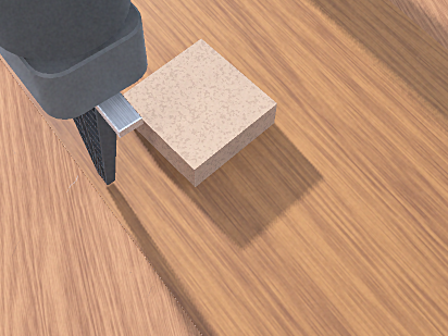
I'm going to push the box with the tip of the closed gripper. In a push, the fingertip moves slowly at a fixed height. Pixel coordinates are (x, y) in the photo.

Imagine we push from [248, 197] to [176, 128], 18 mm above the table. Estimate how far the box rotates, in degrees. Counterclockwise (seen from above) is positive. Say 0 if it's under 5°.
-29
